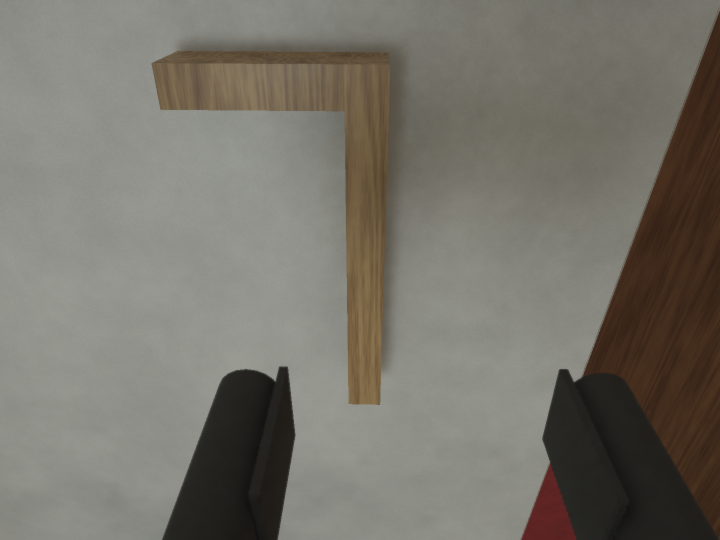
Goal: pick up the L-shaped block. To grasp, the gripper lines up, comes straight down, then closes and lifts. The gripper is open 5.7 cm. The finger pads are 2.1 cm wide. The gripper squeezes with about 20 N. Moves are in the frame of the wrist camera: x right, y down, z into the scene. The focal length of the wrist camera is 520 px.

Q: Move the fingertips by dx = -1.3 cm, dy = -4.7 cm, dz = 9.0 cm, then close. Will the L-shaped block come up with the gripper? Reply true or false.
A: false
